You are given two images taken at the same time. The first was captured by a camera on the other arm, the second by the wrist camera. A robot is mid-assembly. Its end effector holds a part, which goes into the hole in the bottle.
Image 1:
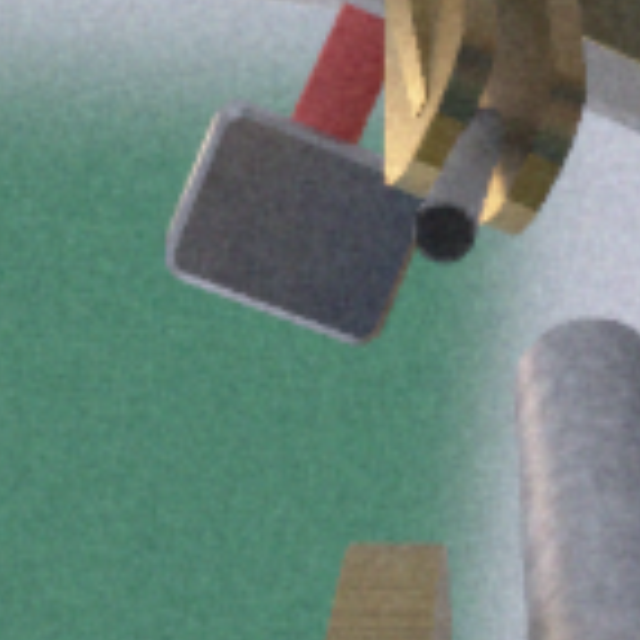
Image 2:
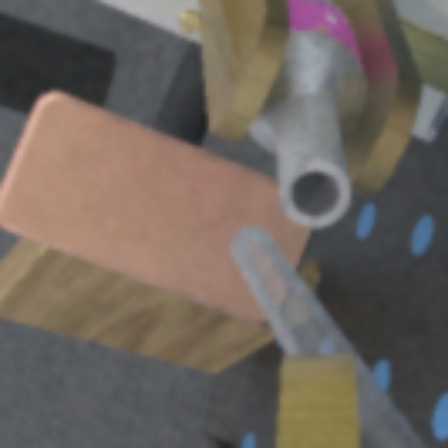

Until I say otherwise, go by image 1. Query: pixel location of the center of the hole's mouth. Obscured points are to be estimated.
(590, 388)
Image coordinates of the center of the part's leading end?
(444, 232)
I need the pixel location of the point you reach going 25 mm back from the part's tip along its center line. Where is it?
(460, 191)
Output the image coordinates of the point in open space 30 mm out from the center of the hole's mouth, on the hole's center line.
(565, 215)
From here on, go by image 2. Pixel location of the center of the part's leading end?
(251, 246)
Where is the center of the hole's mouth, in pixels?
(315, 193)
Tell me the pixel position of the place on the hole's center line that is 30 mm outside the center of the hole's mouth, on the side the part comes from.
(327, 288)
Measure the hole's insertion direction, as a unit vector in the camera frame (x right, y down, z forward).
[-0.04, -0.28, 0.96]
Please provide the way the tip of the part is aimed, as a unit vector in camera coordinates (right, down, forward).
[-0.18, -0.08, 0.98]
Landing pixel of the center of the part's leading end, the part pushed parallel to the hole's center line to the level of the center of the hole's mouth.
(251, 166)
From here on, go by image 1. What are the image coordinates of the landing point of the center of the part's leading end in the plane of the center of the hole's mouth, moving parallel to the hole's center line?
(439, 393)
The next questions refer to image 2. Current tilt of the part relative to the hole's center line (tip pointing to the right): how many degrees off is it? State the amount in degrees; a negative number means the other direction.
-9
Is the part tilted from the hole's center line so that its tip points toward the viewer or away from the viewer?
Away
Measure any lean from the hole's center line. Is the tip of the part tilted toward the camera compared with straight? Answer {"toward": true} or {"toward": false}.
{"toward": false}
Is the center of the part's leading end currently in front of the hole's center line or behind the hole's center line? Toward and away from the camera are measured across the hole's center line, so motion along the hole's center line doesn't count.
In front
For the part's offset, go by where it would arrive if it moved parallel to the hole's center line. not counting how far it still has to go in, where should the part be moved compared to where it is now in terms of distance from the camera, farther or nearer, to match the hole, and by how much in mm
farther, 4.7 mm
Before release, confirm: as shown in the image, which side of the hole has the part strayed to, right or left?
Left
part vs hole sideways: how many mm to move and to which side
8.5 mm, right
